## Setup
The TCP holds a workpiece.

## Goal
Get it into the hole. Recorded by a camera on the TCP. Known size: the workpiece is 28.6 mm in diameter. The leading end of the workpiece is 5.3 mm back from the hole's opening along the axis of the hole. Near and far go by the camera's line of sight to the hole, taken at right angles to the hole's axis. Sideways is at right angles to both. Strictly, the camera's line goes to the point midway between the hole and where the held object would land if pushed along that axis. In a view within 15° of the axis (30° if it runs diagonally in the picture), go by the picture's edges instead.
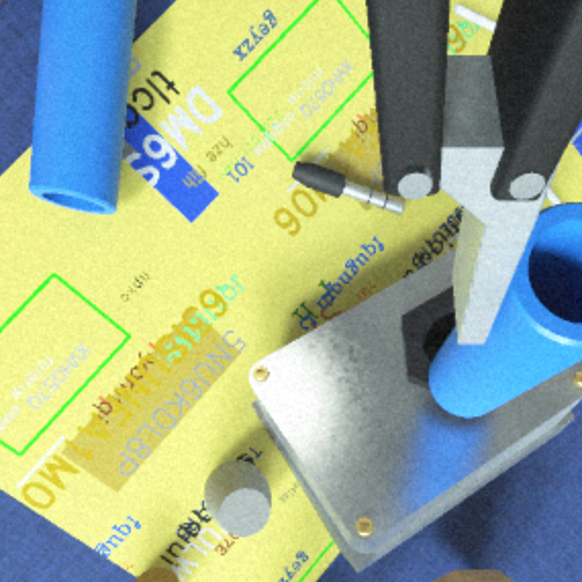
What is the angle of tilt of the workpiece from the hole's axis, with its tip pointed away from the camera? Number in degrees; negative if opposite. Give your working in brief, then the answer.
Tip at (467, 378)
50 mm back along its center line: (508, 340)
If it were straight, that would be at (502, 299)
The difference has a component of 33.4 px nearer to the camera
At about 3.08 px/mm, that's 33.4 / 3.08 = 10.8 mm
Its rear end leans asin(10.8 / 50) = 12° that way, so its tip points further from the camera
Answer: 12
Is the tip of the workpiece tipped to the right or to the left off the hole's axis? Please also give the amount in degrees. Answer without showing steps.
6 degrees left
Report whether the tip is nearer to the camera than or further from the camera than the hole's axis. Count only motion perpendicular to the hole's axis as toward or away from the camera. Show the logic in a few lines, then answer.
Tip at (467, 378), hole at (463, 341)
Gap along the axis ≈ 5.3 mm
Pushed straight in, it lands at (464, 384)
Its miss has a component of 40.6 px nearer to the camera
Scale that way ≈ 2.32 px/mm
Offset = 40.6 / 2.32 = 17.5 mm
Answer: Nearer
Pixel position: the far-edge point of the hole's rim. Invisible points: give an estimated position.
(475, 311)
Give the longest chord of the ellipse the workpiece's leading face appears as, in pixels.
79
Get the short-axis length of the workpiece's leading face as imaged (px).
75
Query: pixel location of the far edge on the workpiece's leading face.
(482, 344)
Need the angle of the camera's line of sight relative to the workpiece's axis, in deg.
17
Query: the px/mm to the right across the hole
2.6
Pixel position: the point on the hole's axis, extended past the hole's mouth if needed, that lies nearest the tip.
(466, 334)
